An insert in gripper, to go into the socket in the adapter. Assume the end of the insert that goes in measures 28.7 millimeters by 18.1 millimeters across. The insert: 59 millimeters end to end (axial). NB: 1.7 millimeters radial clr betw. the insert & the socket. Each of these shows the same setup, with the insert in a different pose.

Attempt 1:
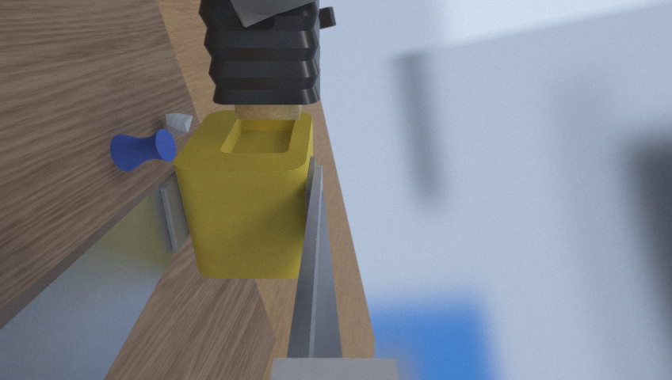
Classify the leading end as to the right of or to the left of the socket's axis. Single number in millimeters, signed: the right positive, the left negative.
4.9
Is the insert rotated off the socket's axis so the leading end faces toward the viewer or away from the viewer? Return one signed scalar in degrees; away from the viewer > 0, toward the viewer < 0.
1.0
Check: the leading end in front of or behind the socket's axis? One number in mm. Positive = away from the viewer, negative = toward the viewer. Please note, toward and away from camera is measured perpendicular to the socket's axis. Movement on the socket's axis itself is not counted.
-12.7
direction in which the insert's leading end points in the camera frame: [-0.01, 0.84, 0.55]

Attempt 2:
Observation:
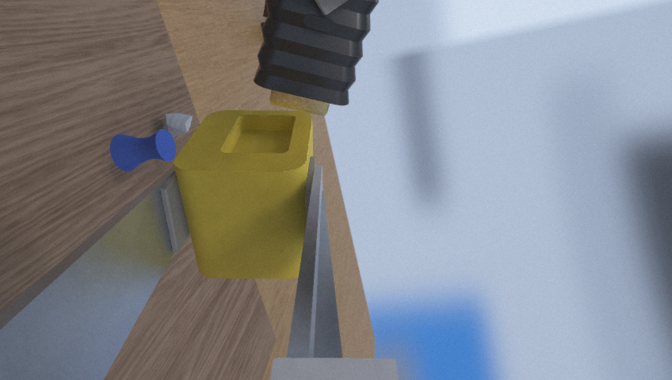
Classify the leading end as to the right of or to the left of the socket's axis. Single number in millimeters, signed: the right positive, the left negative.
13.9
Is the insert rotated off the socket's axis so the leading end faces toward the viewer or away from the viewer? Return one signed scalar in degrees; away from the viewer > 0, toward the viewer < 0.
2.8
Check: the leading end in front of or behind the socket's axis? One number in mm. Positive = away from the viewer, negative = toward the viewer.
-2.4
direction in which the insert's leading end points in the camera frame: [-0.26, 0.81, 0.52]

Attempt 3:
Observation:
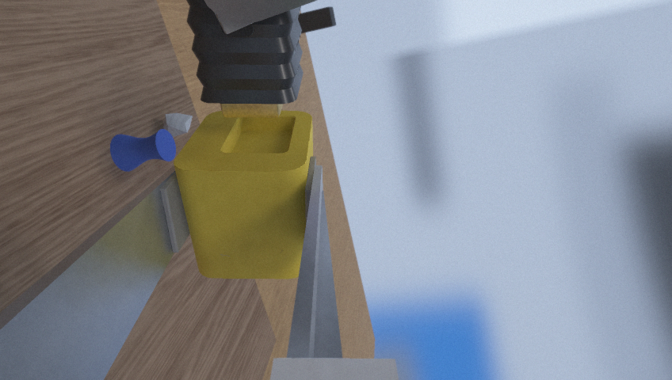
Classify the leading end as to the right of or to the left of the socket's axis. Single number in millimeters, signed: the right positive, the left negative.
0.0
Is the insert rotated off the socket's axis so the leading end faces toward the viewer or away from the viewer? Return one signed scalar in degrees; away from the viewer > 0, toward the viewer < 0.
0.0
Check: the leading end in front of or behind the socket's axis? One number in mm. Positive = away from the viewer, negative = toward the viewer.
0.0
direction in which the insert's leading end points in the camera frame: [-0.01, 0.85, 0.53]

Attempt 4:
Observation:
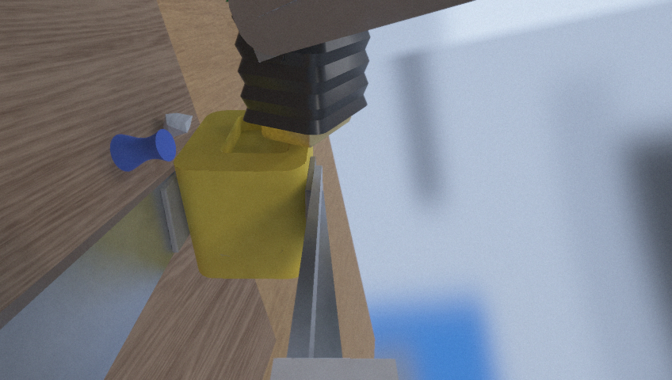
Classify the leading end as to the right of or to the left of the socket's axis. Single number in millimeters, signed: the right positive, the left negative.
16.5
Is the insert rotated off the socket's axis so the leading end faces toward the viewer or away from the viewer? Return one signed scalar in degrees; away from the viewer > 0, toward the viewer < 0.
-2.9
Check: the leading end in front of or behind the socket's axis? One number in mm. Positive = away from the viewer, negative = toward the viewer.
-9.6
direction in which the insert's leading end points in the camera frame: [-0.01, 0.87, 0.49]

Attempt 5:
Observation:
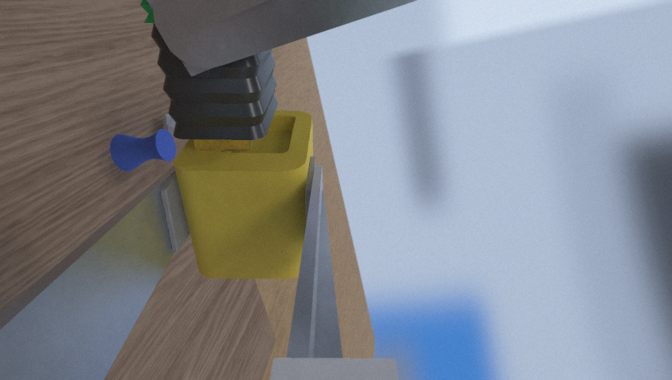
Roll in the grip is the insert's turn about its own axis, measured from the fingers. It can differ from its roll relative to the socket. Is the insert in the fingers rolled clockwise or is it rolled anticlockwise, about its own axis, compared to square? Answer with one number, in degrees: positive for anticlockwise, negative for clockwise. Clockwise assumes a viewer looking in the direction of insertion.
2.8
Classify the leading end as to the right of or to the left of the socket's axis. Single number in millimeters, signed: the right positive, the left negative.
-9.9
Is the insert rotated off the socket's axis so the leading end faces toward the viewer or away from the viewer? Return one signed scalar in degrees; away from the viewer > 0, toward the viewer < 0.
0.0
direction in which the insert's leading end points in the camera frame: [-0.01, 0.85, 0.53]
